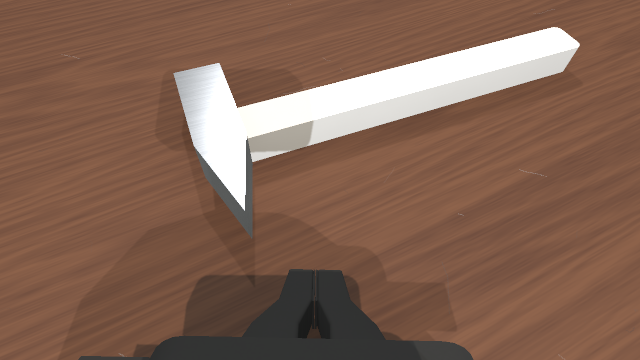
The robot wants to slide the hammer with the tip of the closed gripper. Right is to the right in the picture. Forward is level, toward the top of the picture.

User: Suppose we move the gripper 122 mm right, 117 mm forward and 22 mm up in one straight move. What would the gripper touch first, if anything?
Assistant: Nothing
